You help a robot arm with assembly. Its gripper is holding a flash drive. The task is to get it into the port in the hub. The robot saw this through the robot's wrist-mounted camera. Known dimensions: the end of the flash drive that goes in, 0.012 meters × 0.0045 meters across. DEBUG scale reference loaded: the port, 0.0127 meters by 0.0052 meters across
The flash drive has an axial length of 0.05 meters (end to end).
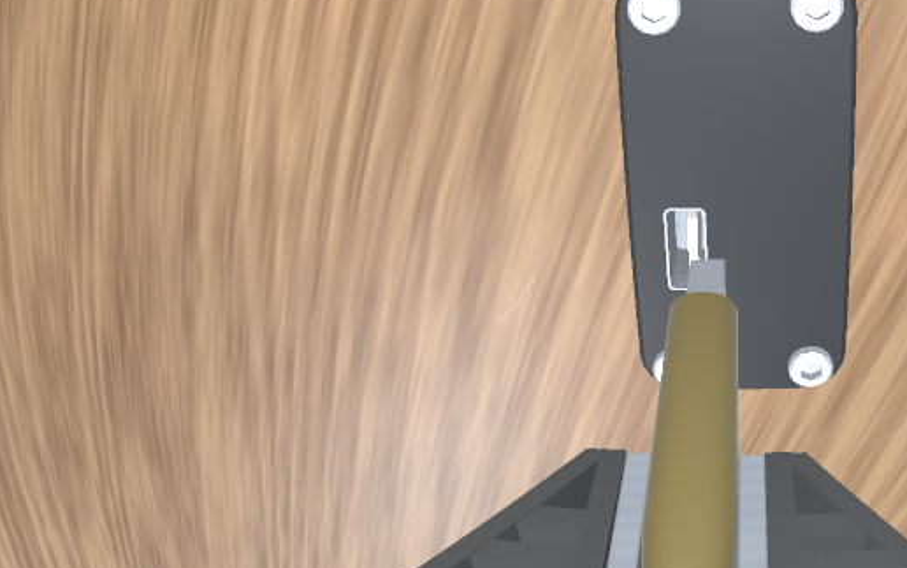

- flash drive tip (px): (708, 296)
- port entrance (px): (686, 250)
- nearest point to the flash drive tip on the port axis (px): (681, 288)
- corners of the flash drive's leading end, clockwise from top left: (689, 258), (725, 258), (726, 332), (692, 332)

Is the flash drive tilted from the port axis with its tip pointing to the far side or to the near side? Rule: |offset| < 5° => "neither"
neither

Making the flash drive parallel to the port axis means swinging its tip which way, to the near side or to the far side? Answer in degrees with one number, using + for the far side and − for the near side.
3

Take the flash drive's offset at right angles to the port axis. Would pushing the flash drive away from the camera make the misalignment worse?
Yes

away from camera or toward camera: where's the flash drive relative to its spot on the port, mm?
away from camera, 0.7 mm

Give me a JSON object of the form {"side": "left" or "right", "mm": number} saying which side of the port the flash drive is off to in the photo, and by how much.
{"side": "right", "mm": 3.6}
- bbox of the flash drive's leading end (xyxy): [689, 258, 726, 332]
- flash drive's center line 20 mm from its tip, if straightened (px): (701, 391)
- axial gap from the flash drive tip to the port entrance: 10.5 mm
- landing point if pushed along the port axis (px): (711, 257)
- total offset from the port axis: 3.7 mm
